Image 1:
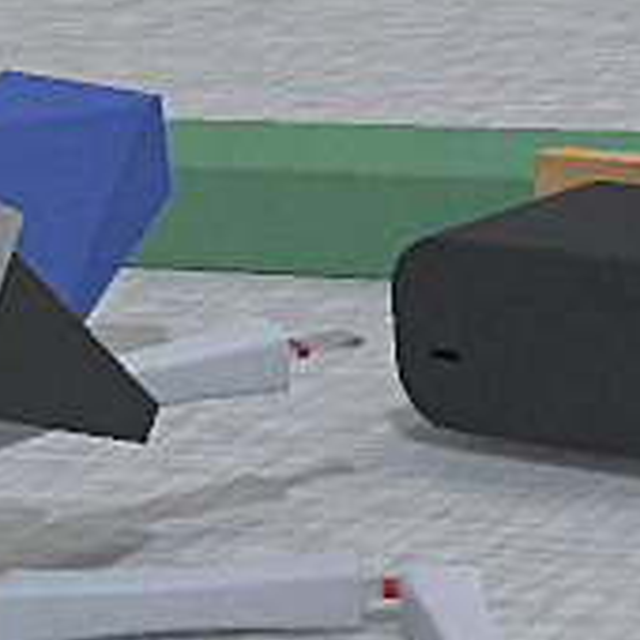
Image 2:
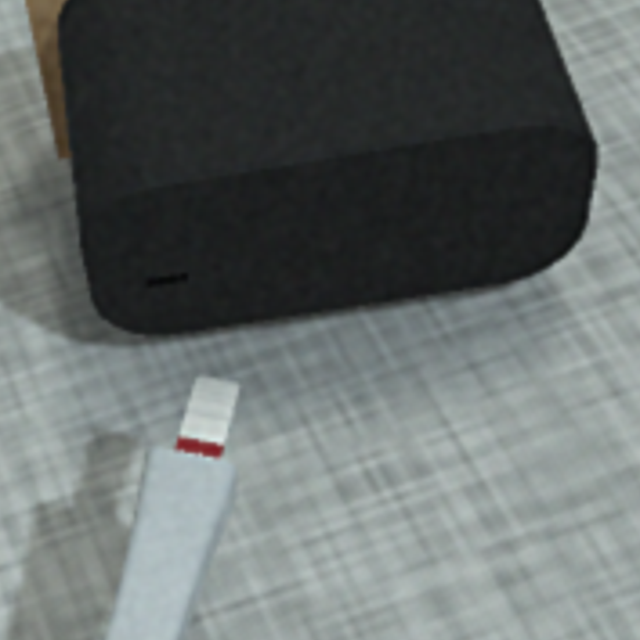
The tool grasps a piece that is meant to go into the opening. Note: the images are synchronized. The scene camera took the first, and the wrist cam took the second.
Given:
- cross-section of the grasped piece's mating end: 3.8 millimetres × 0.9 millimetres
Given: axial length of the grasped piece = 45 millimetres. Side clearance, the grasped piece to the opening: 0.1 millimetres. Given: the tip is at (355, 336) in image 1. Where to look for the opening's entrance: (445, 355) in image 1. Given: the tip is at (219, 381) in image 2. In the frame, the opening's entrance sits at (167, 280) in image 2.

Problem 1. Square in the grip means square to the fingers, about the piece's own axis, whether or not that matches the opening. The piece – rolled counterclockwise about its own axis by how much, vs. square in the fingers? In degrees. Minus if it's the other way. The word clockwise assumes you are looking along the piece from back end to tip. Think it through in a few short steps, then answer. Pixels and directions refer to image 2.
Across its tip, its midline runs from (200, 377) to (237, 384)
Square in the fingers, that would run from (200, 377) to (237, 384)
So it's rolled about 0°
Answer: 0

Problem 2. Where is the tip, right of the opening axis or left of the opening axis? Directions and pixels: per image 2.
Right

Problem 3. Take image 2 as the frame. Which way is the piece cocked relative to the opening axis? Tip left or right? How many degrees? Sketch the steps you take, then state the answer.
Tip at (219, 381)
20 mm back along its center line: (161, 579)
If it were straight, that would be at (252, 581)
The difference has a component of 90.3 px left
At about 12.87 px/mm, that's 90.3 / 12.87 = 7.0 mm
Its back end leans asin(7.0 / 20) = 20° that way, so its tip points right
Answer: Right, 20 degrees

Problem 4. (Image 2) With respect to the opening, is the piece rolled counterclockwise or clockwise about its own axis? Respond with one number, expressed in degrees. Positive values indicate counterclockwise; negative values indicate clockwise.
-5

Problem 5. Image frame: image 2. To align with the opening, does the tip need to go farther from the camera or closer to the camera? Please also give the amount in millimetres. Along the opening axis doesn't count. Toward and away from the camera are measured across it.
Farther, 6.7 mm

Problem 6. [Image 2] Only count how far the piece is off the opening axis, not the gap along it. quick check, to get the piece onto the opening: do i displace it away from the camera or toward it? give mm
away from the camera, 6.7 mm
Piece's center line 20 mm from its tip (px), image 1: (188, 370)
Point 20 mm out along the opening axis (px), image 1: (327, 398)
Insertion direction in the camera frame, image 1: [0.71, -0.20, 0.67]
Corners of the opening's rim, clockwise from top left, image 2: (145, 279), (187, 273), (188, 281), (147, 287)
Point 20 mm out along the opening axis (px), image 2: (192, 448)
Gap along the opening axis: 18.2 mm
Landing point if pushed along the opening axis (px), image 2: (192, 227)
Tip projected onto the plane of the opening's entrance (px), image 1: (462, 298)

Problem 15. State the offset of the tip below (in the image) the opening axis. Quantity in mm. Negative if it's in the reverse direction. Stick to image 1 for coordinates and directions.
-5.2

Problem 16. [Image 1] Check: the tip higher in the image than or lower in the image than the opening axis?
Higher
